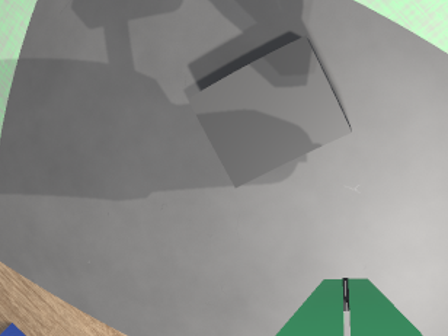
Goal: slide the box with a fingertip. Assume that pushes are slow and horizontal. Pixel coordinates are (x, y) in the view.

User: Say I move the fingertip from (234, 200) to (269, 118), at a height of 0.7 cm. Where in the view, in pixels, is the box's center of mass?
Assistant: (272, 111)

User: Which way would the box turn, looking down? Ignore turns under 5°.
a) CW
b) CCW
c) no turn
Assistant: c
